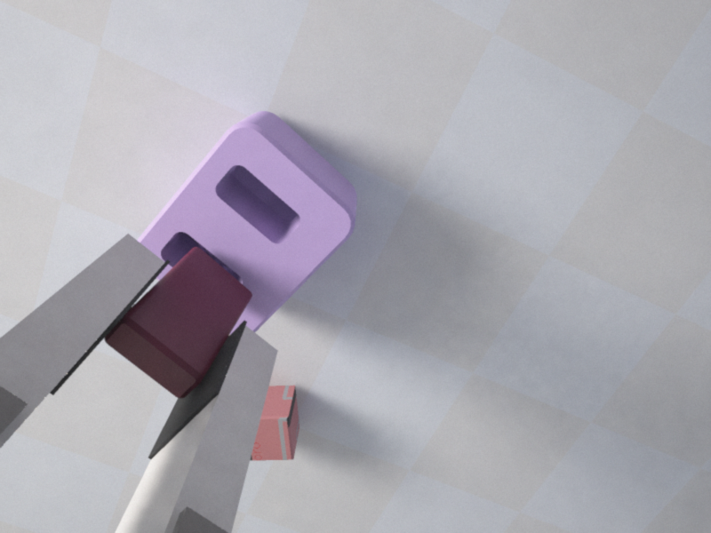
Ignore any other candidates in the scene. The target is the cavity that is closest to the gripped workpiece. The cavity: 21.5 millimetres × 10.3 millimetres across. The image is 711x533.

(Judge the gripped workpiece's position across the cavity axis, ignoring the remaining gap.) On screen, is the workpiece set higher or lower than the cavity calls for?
lower
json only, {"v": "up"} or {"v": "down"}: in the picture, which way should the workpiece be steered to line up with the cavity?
{"v": "up"}
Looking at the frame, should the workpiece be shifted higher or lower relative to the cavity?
Higher
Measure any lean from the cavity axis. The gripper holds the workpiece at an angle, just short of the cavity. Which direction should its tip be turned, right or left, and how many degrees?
Left, 3 degrees
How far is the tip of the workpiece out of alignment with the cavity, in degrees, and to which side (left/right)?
3 degrees, right
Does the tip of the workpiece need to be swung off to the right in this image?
No.
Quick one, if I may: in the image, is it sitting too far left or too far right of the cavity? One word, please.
right
